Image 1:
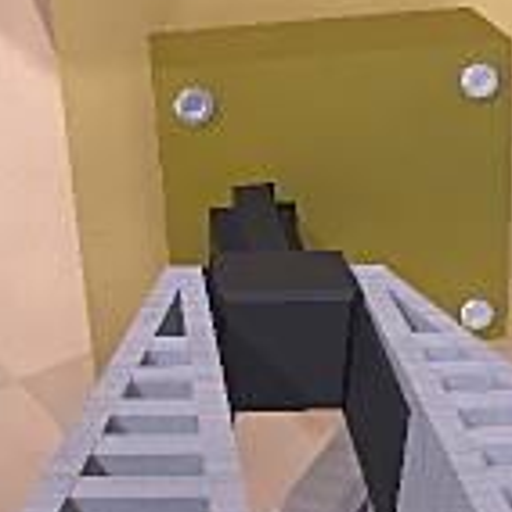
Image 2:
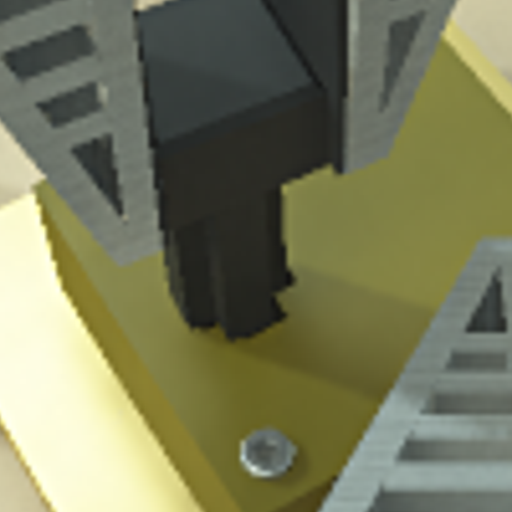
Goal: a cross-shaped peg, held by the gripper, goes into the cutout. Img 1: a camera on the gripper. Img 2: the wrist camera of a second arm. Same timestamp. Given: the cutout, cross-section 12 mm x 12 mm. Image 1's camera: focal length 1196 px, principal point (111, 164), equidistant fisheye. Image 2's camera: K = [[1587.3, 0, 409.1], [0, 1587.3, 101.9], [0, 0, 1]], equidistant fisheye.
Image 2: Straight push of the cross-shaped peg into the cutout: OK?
No. Twist the cross-shaped peg 6 degrees anticlockwise, as seen from its tail end. Move the cross-shaped peg 1 mm to the right and 1 mm away from the viewer. Then guide it straight in.

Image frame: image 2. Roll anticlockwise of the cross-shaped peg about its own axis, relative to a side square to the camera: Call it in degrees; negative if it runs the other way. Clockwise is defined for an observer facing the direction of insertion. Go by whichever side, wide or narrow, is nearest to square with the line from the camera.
19
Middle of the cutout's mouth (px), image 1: (256, 221)
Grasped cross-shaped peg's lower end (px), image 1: (248, 223)
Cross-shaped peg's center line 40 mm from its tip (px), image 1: (284, 353)
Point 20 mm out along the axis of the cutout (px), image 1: (273, 279)
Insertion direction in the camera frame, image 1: [0.00, -0.34, 0.94]
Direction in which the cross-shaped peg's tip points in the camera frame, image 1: [0.00, -0.34, 0.94]
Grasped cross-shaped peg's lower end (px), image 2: (228, 293)
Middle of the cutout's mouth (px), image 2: (238, 288)
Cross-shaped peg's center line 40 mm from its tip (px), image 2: (203, 58)
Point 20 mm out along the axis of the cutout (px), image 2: (228, 183)
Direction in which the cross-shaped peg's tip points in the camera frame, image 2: [-0.04, 0.61, 0.79]
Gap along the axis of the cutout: 0 mm
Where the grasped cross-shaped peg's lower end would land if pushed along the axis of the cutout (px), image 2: (229, 293)
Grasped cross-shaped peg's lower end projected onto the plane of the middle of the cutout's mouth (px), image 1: (248, 222)
